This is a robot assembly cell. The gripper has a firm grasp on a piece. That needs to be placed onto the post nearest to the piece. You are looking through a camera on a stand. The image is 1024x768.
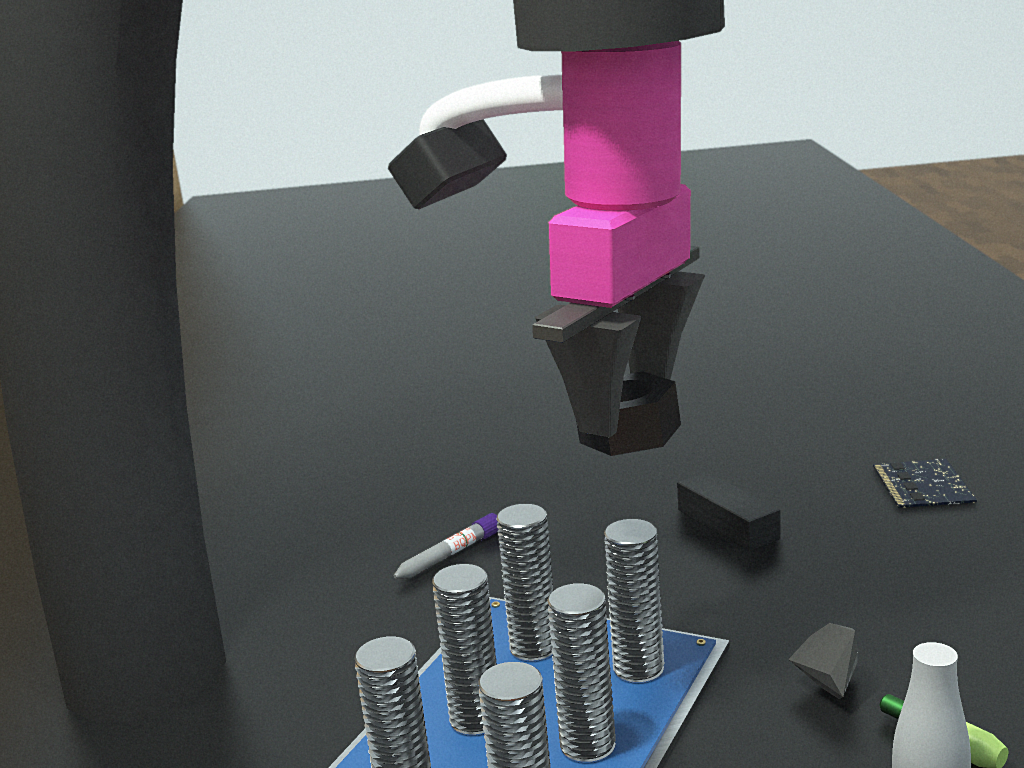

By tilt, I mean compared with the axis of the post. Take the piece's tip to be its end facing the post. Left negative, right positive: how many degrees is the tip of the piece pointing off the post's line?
4.7°
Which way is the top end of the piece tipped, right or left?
It's tipped left.
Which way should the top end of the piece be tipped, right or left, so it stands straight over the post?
It should be tipped right.
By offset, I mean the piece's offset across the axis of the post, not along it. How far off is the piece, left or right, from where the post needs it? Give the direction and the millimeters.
2.6 mm right
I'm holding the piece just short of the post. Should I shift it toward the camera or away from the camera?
I should shift it toward the camera.
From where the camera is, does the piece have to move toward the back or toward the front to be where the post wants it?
front
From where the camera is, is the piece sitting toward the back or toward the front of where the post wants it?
back
